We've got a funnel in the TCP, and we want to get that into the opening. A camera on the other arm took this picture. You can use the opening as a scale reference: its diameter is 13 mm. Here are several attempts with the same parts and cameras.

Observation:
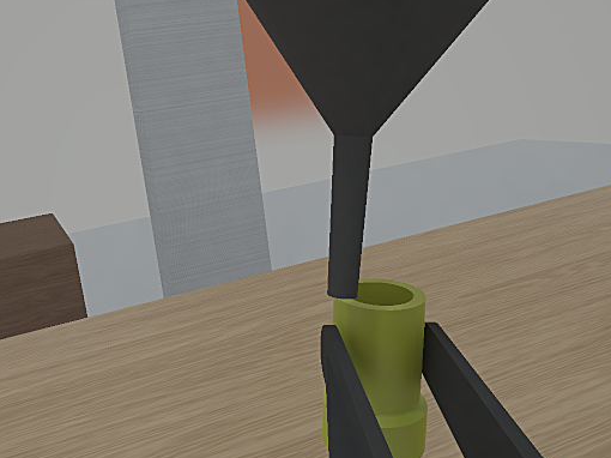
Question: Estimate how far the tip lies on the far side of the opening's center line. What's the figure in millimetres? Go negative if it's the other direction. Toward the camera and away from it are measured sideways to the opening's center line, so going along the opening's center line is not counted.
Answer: -11
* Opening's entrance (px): x=378, y=293

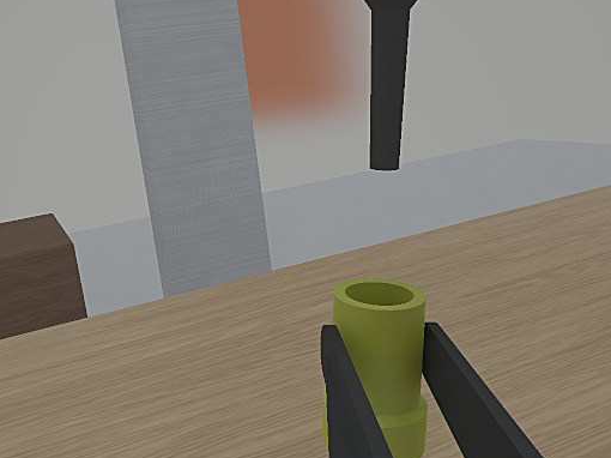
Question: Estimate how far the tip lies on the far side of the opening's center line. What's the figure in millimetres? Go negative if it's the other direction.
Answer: 0
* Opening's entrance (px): x=378, y=293

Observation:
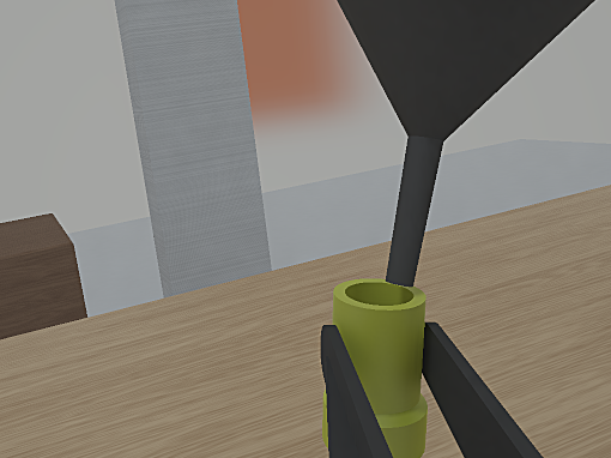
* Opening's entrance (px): x=378, y=293

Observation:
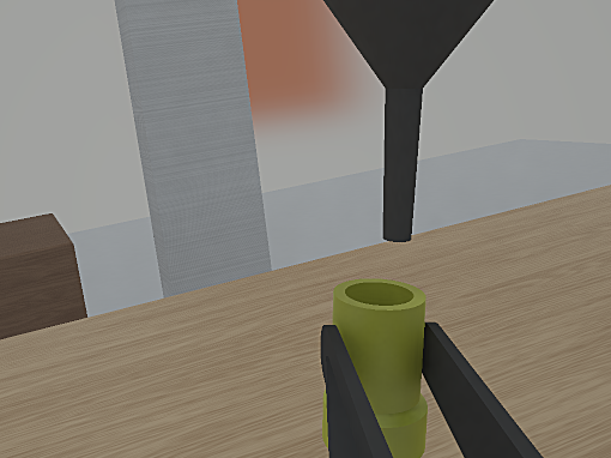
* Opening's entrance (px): x=378, y=293

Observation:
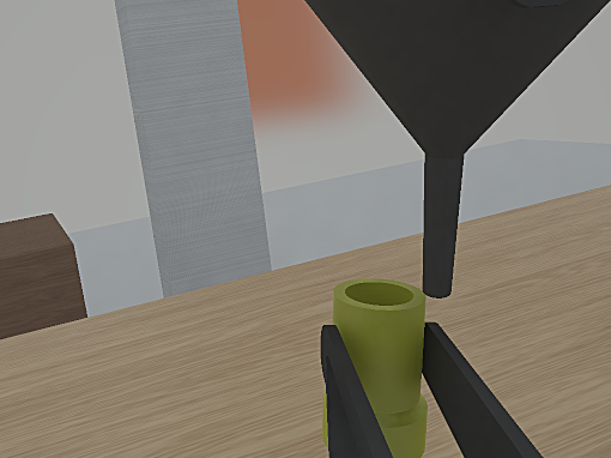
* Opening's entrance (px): x=378, y=293

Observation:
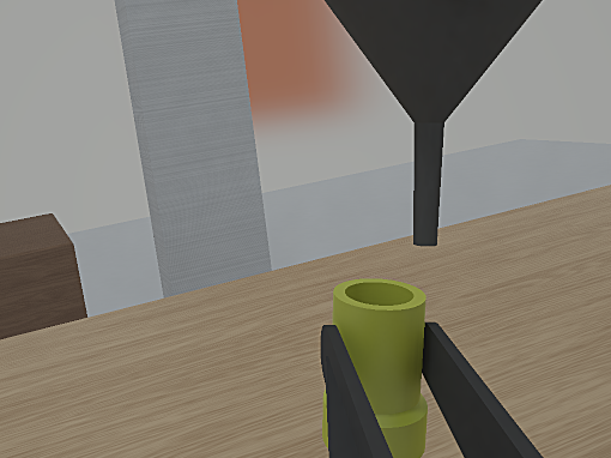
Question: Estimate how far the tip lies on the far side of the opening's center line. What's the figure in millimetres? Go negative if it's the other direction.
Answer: 30
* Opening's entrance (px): x=378, y=293

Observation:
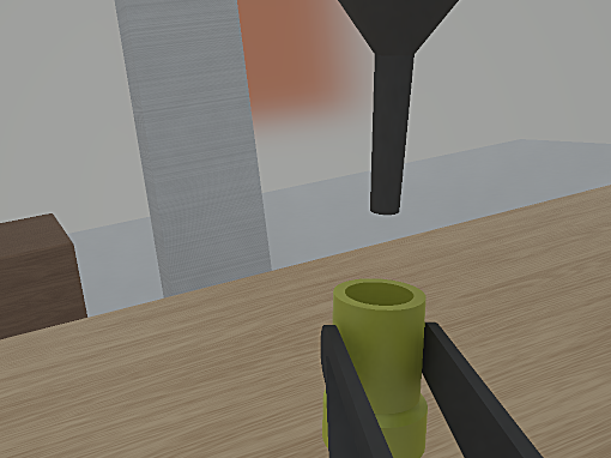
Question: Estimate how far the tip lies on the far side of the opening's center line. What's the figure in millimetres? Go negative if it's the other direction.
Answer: -2
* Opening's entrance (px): x=378, y=293

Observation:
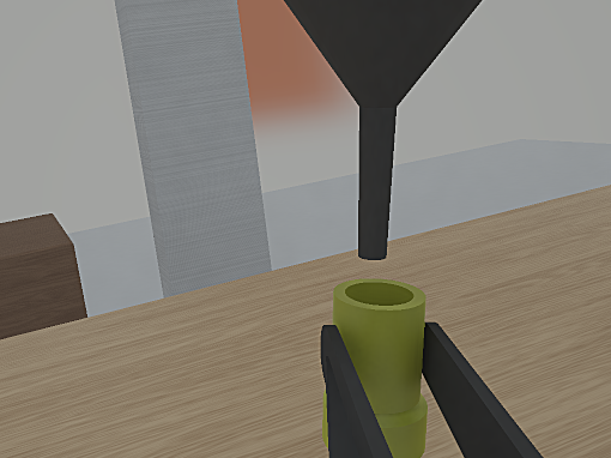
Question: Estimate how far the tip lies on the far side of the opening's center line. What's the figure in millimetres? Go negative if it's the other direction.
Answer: -1
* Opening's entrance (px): x=378, y=293
